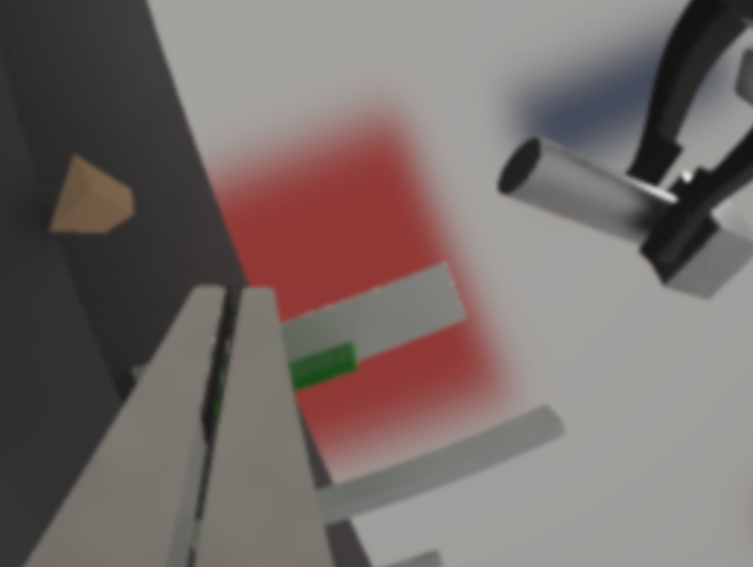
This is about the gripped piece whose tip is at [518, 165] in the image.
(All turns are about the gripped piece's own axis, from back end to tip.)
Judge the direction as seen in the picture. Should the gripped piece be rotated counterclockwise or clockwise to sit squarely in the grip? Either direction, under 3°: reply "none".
Counterclockwise
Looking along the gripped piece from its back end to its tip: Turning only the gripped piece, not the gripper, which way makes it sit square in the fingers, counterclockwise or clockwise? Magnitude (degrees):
Clockwise, 9°
